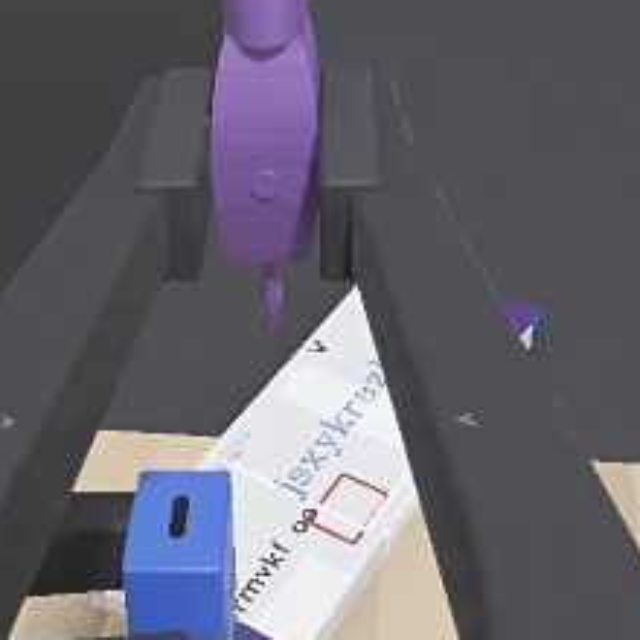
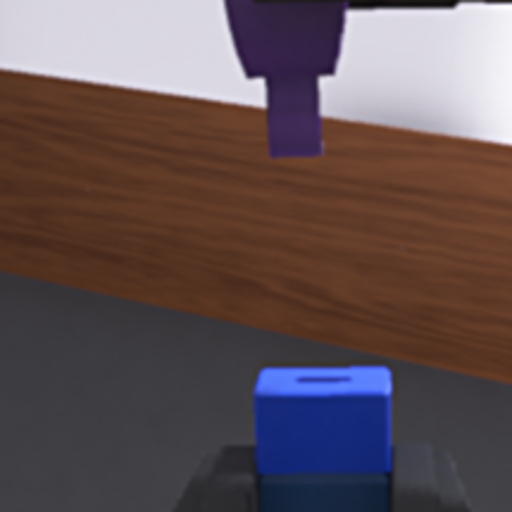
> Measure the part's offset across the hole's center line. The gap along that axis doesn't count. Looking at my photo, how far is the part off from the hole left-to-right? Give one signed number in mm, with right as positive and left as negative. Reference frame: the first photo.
+14.3 mm
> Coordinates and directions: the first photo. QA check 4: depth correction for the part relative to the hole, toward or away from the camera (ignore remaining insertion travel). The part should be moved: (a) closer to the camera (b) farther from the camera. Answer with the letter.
a
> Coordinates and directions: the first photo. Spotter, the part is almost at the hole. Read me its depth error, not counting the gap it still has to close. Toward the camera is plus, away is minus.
-2.6 mm
